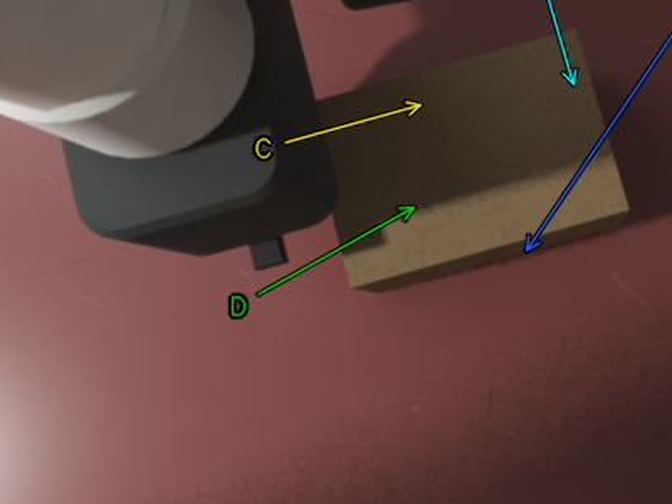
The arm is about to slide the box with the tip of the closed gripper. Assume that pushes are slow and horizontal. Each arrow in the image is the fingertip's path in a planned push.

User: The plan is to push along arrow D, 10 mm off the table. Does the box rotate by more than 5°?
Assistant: No
